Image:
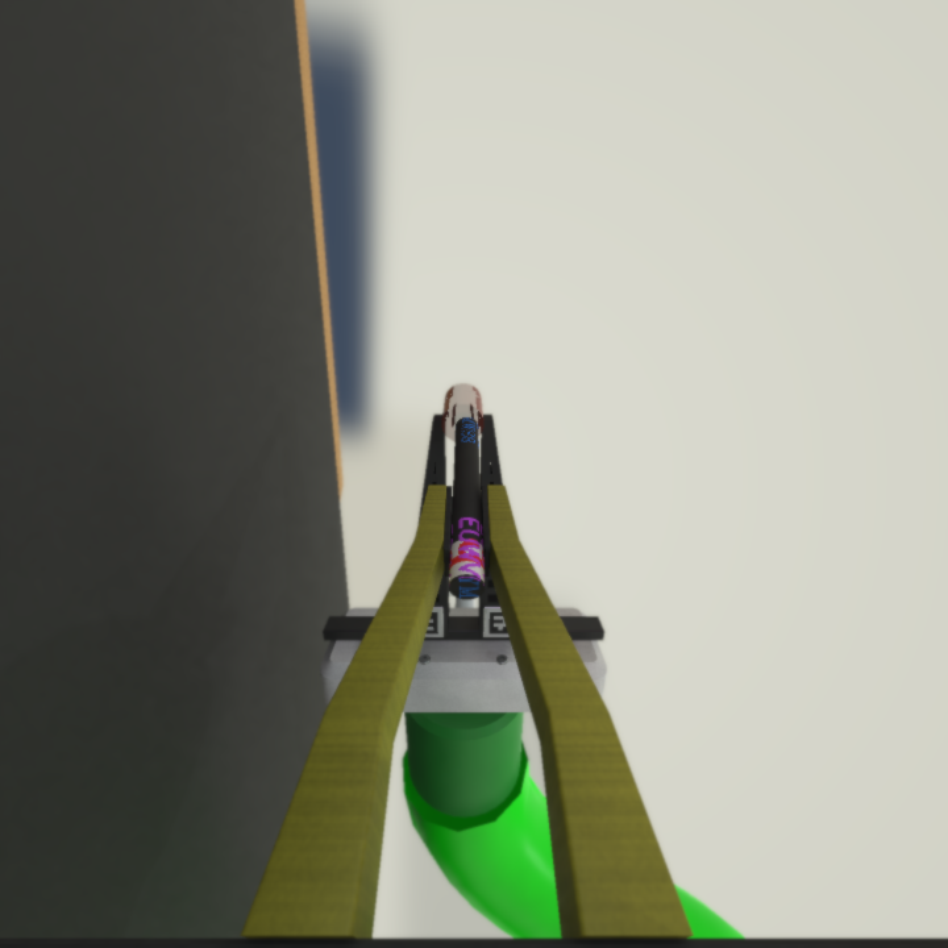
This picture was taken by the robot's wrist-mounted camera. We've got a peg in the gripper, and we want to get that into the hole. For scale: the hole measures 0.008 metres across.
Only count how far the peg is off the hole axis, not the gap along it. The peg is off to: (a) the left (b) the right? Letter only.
b
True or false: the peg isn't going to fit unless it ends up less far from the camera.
False
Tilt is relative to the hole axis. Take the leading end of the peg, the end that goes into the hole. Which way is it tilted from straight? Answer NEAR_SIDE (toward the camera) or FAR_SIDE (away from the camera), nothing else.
NEAR_SIDE
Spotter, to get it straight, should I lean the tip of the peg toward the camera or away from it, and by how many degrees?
Away from the camera, 8°
